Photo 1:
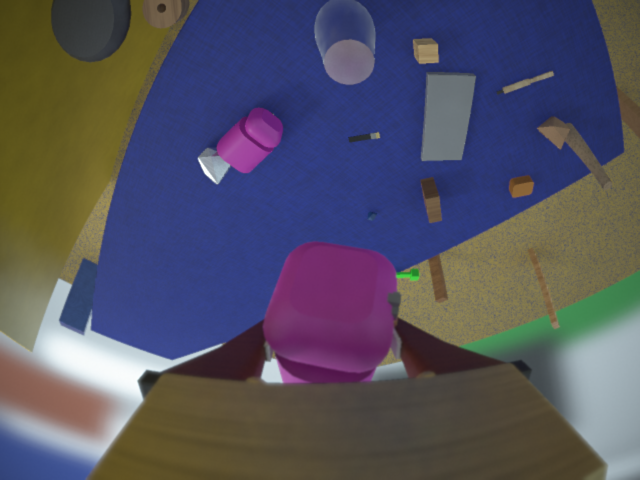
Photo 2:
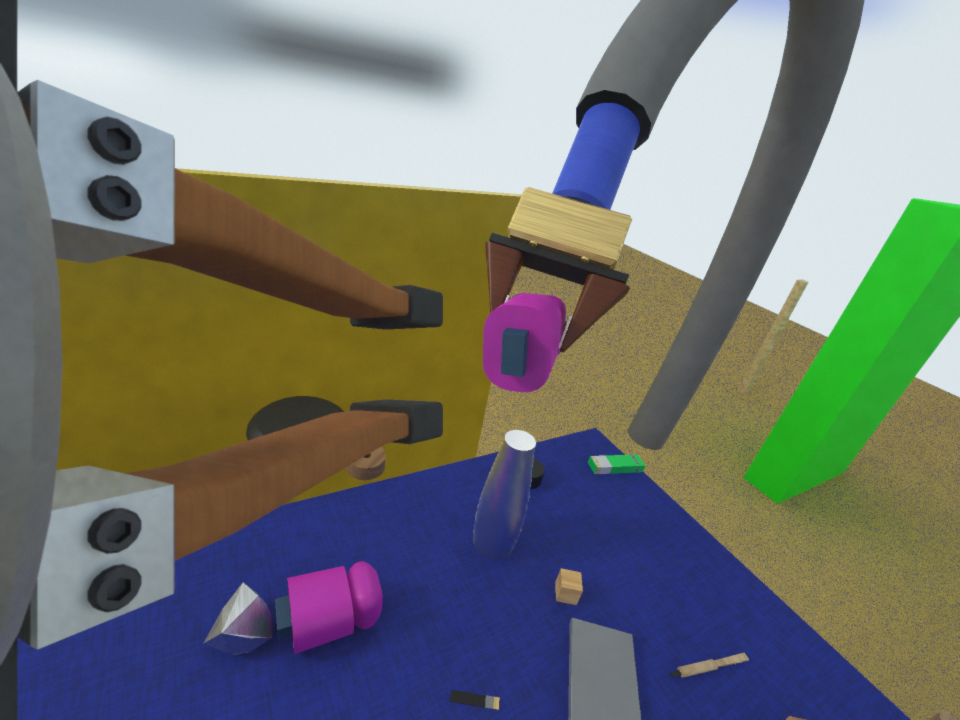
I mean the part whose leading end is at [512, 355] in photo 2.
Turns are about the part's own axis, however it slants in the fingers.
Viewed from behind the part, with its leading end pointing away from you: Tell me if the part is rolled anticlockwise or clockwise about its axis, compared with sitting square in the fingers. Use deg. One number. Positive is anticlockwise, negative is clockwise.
-13
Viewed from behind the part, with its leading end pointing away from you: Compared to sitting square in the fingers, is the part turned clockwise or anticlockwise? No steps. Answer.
Clockwise
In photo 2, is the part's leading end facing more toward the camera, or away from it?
Toward
